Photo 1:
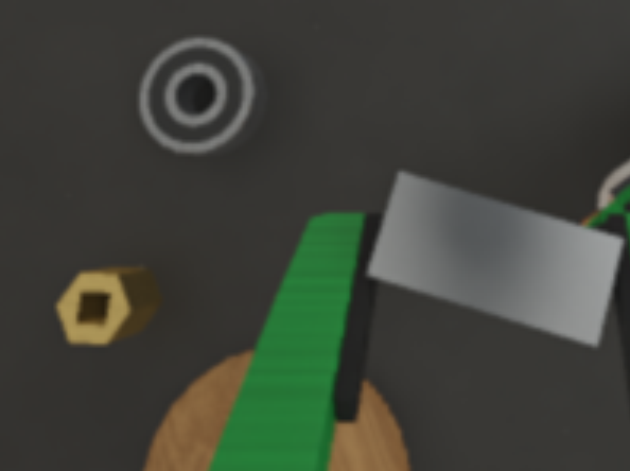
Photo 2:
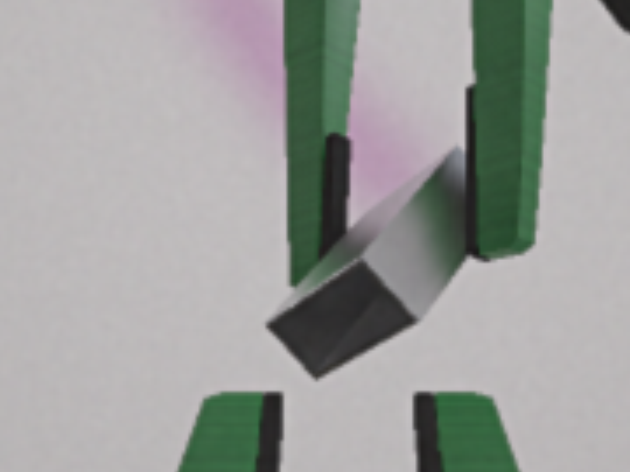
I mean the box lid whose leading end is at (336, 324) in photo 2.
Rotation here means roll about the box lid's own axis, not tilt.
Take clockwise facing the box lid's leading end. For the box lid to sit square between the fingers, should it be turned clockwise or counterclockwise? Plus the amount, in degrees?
clockwise, 16.3 degrees

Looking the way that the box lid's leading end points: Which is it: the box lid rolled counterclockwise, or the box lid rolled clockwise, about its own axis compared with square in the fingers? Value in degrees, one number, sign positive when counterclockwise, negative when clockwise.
-16.3

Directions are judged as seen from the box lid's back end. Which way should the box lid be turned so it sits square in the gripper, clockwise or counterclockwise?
counterclockwise
